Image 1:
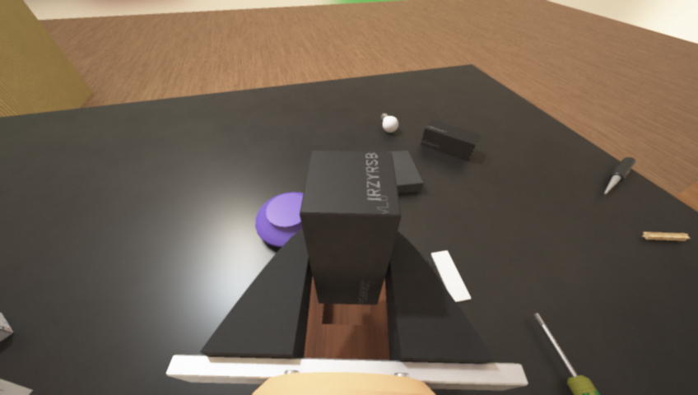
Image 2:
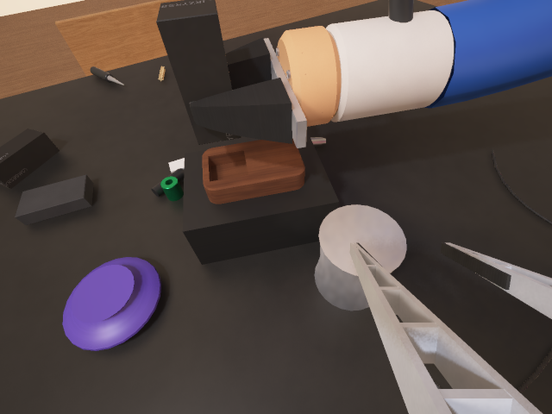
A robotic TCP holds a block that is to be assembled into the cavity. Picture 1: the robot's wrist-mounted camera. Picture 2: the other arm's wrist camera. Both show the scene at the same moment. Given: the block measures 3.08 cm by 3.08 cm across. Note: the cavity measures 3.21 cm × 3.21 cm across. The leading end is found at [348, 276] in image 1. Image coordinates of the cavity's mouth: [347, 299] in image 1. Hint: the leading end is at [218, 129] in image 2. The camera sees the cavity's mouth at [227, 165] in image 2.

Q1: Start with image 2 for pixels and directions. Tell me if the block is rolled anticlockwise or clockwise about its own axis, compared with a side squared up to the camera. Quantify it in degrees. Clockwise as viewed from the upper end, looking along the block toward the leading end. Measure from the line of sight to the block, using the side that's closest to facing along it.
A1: Clockwise, 5 degrees
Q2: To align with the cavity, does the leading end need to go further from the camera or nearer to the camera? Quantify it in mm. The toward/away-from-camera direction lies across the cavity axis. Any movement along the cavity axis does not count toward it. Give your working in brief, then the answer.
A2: Image 2: leading end at [218, 129], cavity at [227, 165]
Image 1: leading end at [348, 276], cavity at [347, 299]
Let g be the gap along the axis, d the offset away from image 2's camera, and s the offset to the right in image 2
s ≈ 0.6 mm
In image 2 it looks 27.3 mm out along the axis: 0.76 g + 0.65 d = 27.3
In image 1 it looks 0.2 mm across the axis (right is positive): 1.0 d + 0.08 s = 0.2
Solving: g = 35.8 mm, d = 0.2 mm
Final answer: Nearer, 0.2 mm
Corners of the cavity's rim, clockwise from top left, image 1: [325, 275], [370, 276], [372, 325], [321, 324]
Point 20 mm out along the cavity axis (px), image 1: [347, 287]
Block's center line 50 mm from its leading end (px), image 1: [349, 225]
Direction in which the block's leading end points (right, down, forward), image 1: [-0.01, 0.67, 0.74]
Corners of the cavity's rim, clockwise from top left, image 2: [208, 156], [243, 150], [248, 174], [209, 181]
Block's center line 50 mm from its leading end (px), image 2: [200, 60]
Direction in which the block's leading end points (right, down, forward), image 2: [0.06, 0.63, 0.78]
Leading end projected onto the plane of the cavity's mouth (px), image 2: [228, 164]
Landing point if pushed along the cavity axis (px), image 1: [348, 299]
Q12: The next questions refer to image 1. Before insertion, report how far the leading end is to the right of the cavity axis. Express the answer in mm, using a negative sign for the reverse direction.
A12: 0.2
